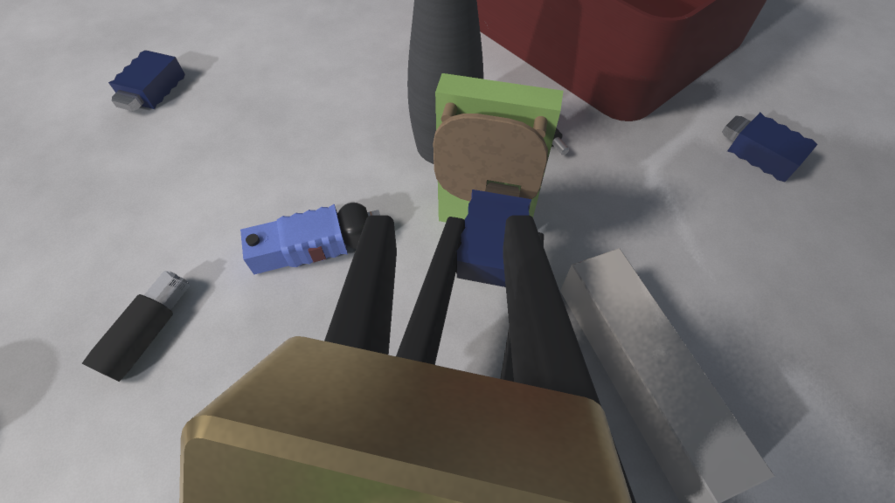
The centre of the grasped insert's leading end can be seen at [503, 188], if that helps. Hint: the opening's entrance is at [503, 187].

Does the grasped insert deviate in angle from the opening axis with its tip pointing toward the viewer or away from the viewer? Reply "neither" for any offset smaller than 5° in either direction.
neither
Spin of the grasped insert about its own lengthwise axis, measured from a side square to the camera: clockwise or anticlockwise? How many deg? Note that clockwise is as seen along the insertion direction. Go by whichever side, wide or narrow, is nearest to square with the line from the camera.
anticlockwise, 2°
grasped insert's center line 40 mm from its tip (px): [487, 265]
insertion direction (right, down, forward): [0.22, -0.83, 0.52]
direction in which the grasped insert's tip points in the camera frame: [0.21, -0.83, 0.52]
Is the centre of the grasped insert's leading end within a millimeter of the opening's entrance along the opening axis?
yes
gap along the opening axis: 0.2 mm
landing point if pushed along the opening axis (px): [503, 188]
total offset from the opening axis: 0.2 mm
